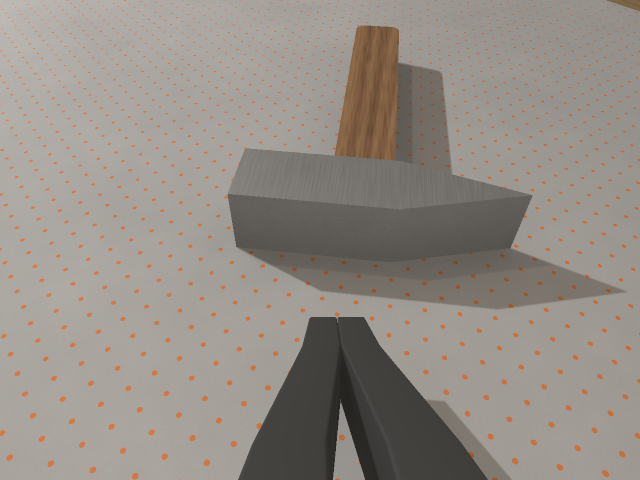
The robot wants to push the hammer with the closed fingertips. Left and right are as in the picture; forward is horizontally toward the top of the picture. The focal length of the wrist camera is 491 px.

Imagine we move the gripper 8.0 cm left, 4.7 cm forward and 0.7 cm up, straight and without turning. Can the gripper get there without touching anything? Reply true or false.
true

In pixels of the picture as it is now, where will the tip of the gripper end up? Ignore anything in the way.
(132, 229)
